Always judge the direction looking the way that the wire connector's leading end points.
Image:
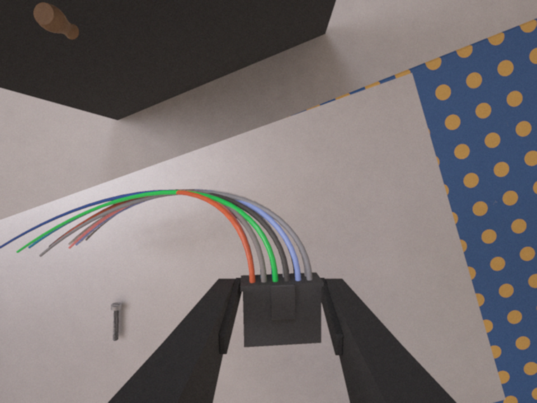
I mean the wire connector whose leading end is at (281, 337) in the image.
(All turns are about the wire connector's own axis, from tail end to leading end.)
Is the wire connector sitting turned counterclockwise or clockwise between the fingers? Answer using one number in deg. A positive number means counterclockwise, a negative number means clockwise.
6
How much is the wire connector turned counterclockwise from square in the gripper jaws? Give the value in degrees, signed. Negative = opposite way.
6
